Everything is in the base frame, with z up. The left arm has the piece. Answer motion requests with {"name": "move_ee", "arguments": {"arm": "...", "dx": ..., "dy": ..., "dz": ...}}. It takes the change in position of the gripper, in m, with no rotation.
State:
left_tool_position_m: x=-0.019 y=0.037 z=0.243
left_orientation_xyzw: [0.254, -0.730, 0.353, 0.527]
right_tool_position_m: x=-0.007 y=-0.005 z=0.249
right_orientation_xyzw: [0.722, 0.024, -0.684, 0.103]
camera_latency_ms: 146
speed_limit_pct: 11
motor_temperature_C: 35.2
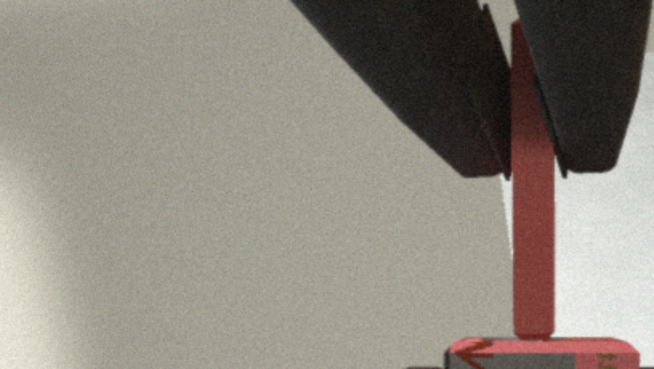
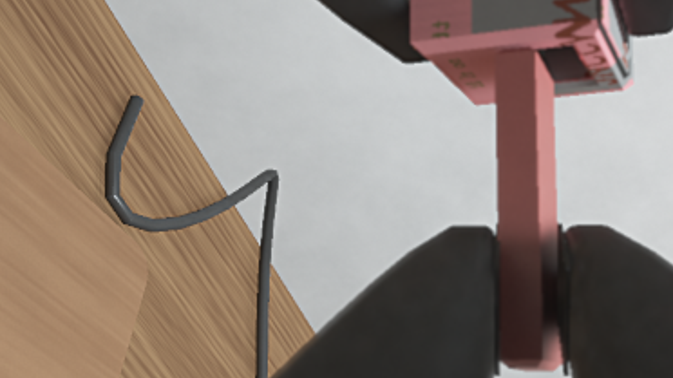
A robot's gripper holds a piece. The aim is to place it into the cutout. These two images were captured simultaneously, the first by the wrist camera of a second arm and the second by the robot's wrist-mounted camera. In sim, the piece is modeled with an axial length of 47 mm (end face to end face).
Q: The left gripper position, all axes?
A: x=-0.019 y=0.037 z=0.243
